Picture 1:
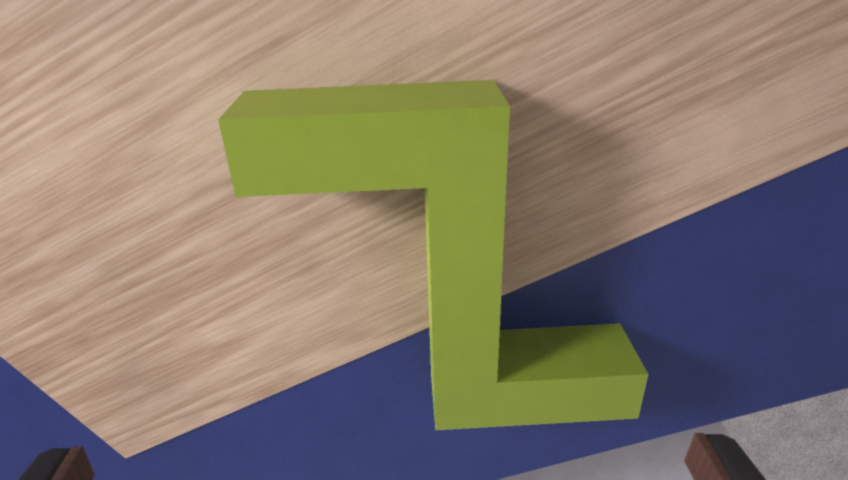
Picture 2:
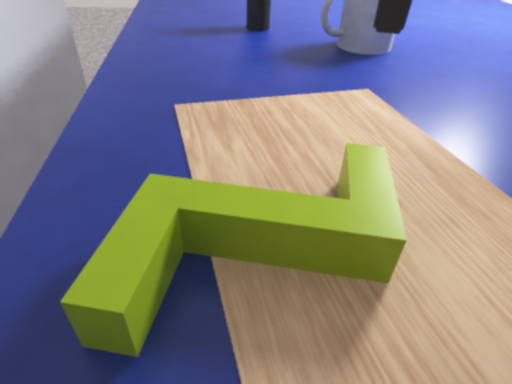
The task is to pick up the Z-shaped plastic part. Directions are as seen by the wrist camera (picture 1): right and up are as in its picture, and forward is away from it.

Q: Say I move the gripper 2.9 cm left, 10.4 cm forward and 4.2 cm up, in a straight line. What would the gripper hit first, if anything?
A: The Z-shaped plastic part

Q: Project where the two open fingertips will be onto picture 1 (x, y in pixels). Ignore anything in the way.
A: (184, 229) and (475, 228)

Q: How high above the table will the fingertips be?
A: 1.6 cm
